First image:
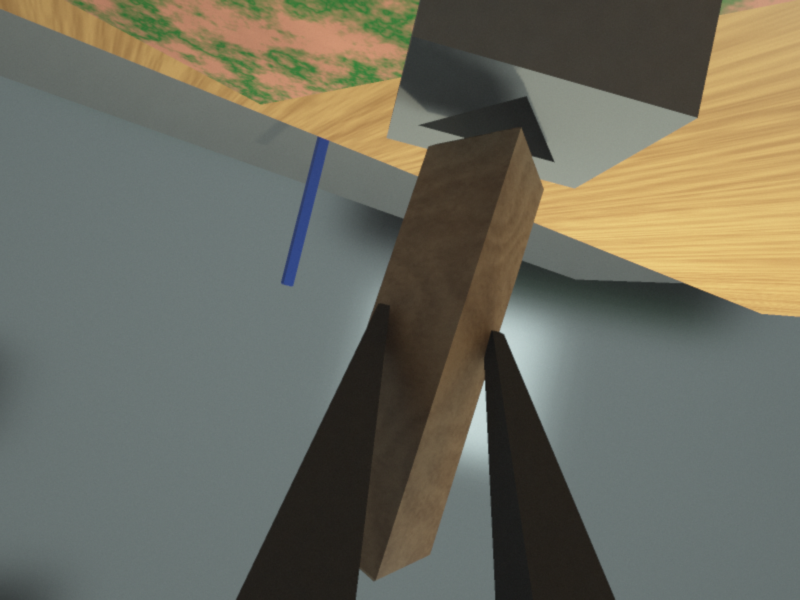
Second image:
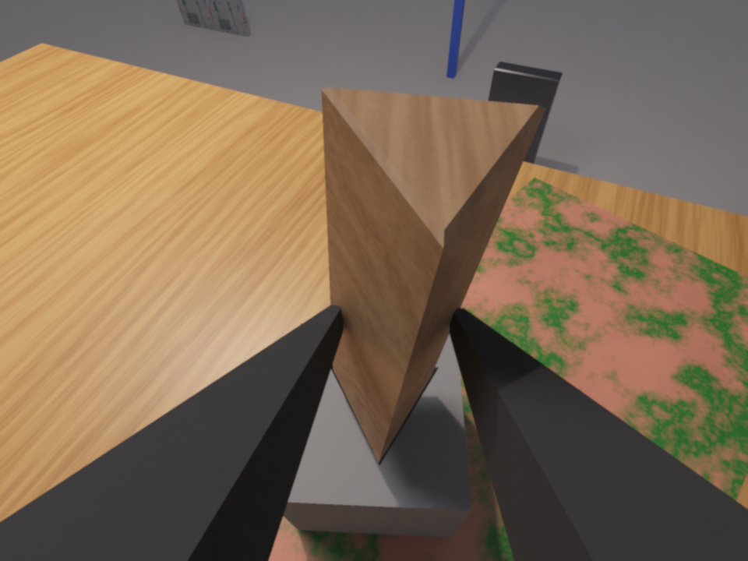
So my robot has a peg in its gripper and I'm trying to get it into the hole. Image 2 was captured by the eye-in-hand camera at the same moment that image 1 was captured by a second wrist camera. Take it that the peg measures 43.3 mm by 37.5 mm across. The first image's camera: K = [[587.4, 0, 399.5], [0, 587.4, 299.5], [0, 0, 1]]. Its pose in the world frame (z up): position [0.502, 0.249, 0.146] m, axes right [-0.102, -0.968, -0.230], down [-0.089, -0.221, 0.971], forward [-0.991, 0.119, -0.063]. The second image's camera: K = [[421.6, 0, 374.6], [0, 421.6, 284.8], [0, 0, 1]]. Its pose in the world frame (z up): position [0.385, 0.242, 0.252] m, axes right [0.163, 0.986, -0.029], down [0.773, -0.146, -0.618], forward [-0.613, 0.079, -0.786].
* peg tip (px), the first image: (497, 152)
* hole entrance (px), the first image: (498, 130)
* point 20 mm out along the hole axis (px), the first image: (485, 186)
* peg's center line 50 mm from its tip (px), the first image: (451, 296)
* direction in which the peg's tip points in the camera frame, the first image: [0.32, -0.94, 0.12]
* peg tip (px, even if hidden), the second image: (380, 401)
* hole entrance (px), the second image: (382, 396)
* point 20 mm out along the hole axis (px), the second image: (381, 376)
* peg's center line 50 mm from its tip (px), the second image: (392, 348)
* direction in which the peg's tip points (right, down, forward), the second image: [-0.06, 0.58, 0.81]
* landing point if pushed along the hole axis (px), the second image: (381, 410)
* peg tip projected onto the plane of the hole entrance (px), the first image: (504, 123)
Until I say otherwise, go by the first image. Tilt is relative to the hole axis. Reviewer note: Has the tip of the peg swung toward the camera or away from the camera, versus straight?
The tip has swung 4° away from the camera.
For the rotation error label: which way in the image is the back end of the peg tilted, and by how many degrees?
Left, 5°
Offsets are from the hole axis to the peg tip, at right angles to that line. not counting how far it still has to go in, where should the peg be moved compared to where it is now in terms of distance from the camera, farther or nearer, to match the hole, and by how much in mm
farther, 6.7 mm
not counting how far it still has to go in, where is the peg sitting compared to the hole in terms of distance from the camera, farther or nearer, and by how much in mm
nearer, 6.7 mm
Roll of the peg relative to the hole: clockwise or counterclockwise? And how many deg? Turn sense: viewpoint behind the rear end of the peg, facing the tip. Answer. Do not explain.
0°
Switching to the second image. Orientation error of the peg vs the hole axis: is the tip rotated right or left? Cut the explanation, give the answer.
left
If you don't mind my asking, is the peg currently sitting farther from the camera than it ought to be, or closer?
closer
